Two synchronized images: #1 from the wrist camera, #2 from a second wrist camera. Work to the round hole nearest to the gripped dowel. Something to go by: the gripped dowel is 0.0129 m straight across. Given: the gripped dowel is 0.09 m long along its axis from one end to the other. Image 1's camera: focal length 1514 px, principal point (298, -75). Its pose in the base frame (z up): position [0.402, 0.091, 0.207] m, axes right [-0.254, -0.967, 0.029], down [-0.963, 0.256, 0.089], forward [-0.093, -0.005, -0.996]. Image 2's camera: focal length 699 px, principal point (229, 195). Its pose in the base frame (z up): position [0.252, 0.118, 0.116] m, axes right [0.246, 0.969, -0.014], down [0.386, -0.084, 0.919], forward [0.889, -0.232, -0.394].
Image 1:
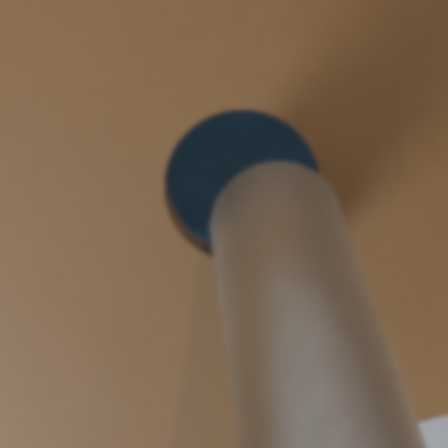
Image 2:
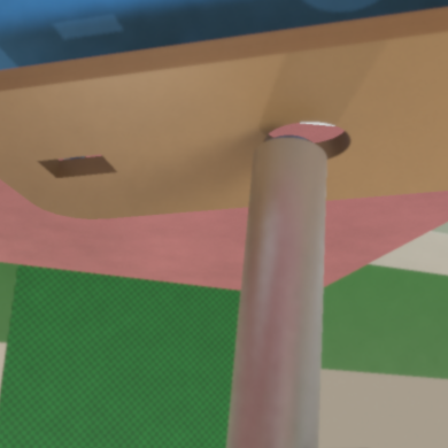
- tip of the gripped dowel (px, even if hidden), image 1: (274, 216)
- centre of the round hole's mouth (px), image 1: (242, 186)
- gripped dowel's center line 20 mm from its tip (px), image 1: (296, 306)
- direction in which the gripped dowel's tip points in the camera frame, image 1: [-0.11, -0.20, 0.97]
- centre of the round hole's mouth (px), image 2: (306, 143)
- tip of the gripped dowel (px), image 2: (290, 149)
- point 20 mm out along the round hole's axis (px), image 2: (310, 248)
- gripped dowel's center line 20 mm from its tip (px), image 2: (284, 252)
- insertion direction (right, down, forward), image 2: [0.01, -0.92, 0.39]
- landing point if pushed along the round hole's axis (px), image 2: (290, 136)
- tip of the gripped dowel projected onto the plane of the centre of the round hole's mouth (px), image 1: (274, 209)
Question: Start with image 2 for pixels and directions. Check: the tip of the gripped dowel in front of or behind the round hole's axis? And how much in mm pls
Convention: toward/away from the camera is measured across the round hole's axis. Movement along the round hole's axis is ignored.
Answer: 2.8 mm in front
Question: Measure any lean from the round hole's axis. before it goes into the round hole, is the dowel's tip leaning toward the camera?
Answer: no
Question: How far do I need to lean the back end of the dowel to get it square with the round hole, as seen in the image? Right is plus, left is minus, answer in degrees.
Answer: 3.9°
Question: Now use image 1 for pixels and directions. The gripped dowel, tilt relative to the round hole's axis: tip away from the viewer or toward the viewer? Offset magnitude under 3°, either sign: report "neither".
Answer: toward
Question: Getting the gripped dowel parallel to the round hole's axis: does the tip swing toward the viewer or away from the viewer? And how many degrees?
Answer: 6.4° away
